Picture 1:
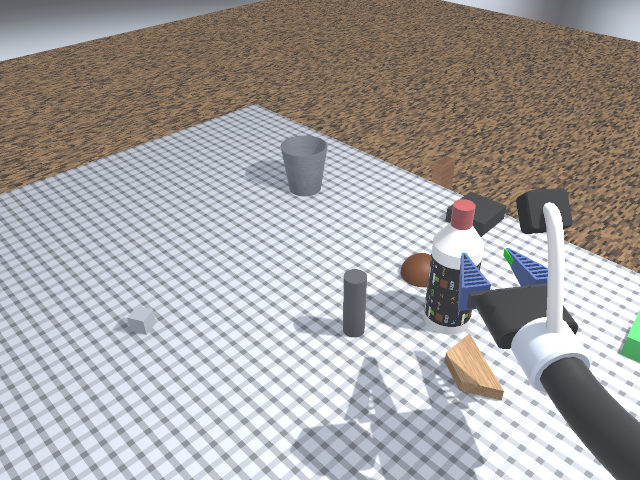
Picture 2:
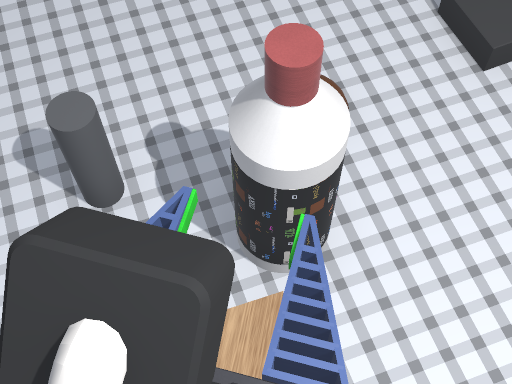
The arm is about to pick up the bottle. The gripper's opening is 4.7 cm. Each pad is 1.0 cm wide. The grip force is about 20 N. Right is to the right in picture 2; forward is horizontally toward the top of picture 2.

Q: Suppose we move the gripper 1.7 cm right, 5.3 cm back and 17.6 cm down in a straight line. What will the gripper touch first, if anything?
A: The table
